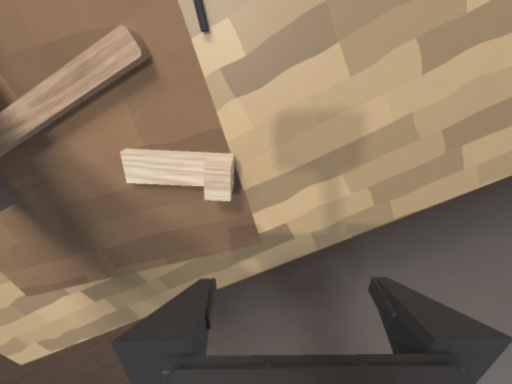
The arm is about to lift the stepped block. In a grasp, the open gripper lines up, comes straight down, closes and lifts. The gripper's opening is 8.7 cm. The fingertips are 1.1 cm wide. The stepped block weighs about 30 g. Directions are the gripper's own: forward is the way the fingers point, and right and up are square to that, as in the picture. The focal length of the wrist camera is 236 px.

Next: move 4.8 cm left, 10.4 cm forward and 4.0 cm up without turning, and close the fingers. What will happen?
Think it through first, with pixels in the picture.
Open fingertips: (174, 155) and (273, 155)
Their height above the table: 1.6 cm
Way in: clear.
The fingers overlap it by 2.1 cm from their tips.
Width at the pads: 2.1 cm
Once gripped, the pads press on it head-on.
Weight: about 30 g
Center of mass: (193, 171), 2.9 cm horizontally from the middle of where it's gripped
The pads can hold that.
Answer: It's held firmly, and lifts cleanly.
